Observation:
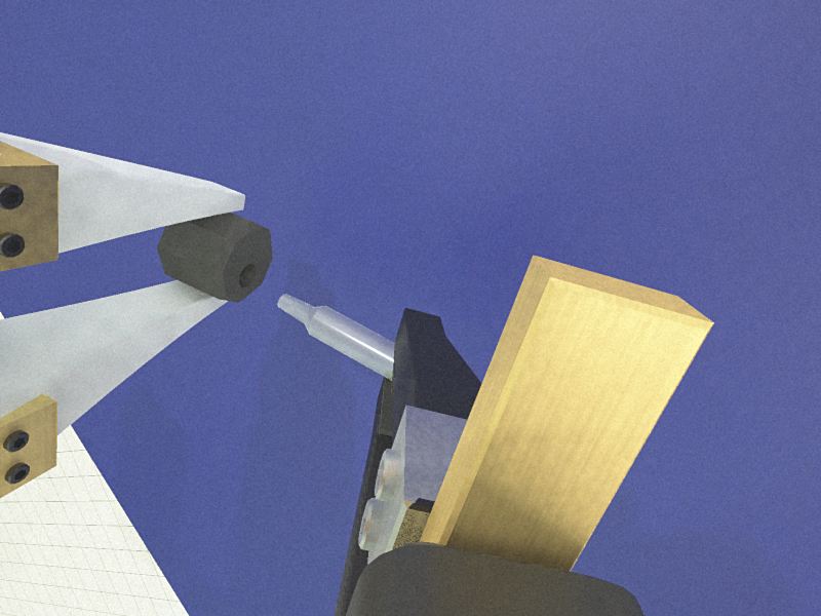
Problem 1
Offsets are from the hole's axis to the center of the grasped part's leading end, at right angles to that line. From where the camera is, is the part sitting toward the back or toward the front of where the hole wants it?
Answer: back
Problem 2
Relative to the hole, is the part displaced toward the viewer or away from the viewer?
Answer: Away from the viewer
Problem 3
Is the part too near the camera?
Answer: No
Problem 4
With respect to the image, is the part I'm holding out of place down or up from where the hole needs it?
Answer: down
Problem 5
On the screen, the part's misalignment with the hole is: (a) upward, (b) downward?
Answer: (b) downward
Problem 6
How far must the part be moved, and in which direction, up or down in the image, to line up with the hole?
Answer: 3 mm up
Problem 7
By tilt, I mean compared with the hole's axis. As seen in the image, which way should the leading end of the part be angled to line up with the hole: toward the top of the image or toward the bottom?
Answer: bottom
